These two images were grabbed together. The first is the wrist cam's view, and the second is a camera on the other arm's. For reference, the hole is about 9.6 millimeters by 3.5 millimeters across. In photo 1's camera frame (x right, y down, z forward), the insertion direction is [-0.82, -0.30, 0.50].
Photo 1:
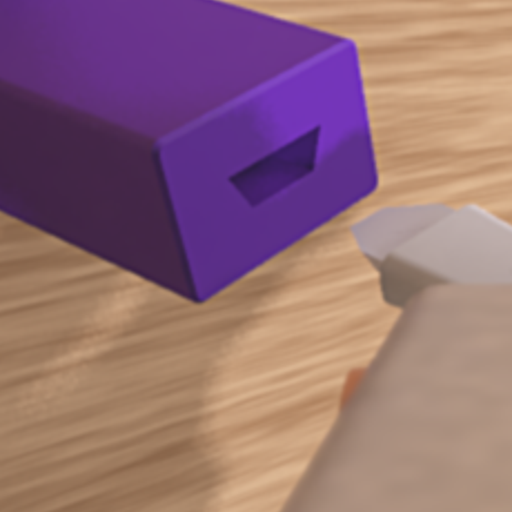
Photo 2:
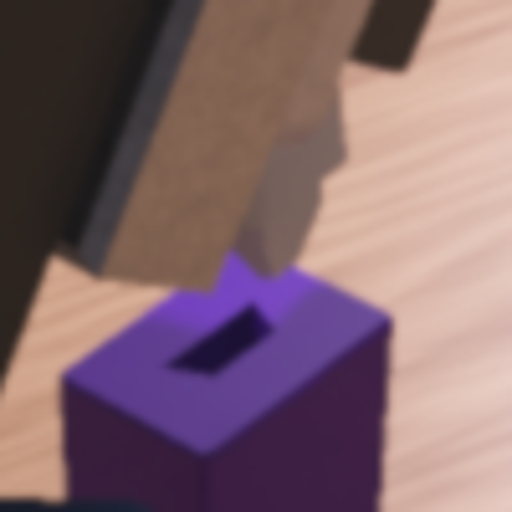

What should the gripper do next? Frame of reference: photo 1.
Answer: Swing the held workpiece's rear end 3° up in the image and 3° farther from the camera, pivoting on its leading end. Move the held workpiece 0.14 cm up in the image and 0.35 cm closer to the camera. Then push it straight in.
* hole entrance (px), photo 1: x=279, y=169
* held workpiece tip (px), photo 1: x=367, y=223
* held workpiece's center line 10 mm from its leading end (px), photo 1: x=460, y=266
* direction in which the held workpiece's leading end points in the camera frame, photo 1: [-0.77, -0.34, 0.54]
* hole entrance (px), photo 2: x=226, y=343
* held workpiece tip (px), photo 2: x=280, y=267
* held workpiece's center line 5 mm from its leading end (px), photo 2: x=279, y=207
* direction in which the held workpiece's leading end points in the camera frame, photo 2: [0.12, 0.62, 0.78]
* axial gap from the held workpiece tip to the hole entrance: 0.71 cm
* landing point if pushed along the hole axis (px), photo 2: x=278, y=352
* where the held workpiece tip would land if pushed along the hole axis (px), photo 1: x=302, y=197
